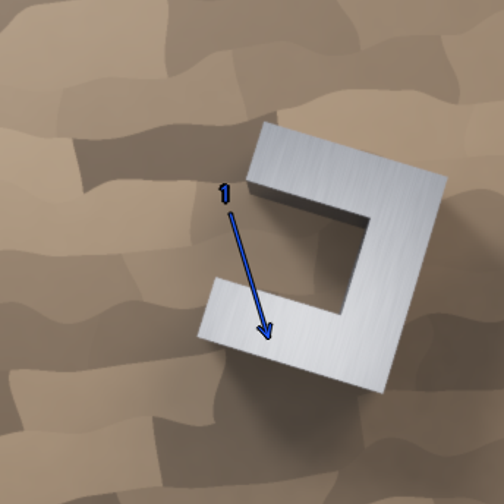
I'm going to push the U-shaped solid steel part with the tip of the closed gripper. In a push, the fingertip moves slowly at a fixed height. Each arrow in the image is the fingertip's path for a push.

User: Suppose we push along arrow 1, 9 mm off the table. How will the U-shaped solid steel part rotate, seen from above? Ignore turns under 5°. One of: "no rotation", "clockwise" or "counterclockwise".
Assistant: counterclockwise
